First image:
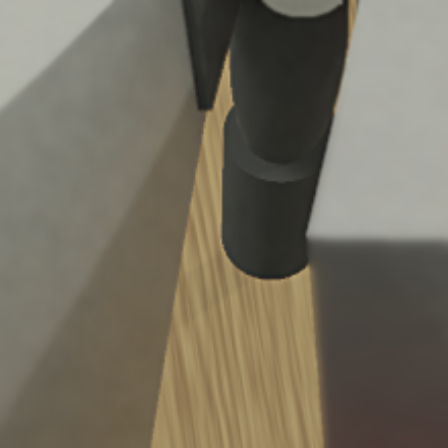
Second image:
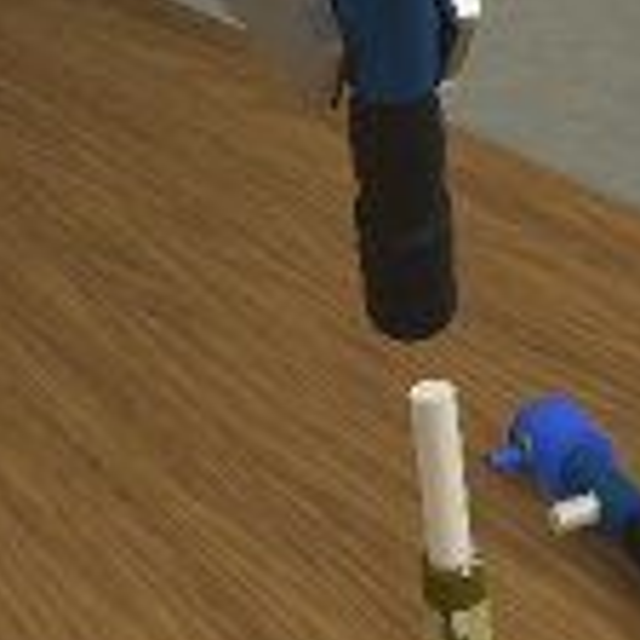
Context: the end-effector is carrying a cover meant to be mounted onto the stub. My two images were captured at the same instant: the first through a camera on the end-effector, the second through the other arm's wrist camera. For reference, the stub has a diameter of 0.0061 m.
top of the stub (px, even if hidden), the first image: (285, 191)
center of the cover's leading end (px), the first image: (272, 232)
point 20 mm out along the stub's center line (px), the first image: (263, 189)
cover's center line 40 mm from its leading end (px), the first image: (291, 23)
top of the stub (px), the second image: (431, 391)
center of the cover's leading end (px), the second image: (411, 304)
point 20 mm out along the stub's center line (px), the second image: (417, 256)
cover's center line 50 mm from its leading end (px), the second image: (391, 64)
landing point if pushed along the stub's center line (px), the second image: (419, 376)
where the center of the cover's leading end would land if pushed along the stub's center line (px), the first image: (284, 230)
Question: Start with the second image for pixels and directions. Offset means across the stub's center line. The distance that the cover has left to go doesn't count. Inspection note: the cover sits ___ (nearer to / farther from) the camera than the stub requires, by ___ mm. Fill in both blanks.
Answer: Farther from, 4.8 mm
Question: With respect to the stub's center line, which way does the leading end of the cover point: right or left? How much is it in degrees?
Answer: left, 0.8°
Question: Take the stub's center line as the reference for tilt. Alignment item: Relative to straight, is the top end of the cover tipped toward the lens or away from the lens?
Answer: The top end is tipped 31.4° toward the lens.
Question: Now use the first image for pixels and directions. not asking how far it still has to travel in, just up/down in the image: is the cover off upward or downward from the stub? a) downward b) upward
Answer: a
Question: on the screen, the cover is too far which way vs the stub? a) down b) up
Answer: a
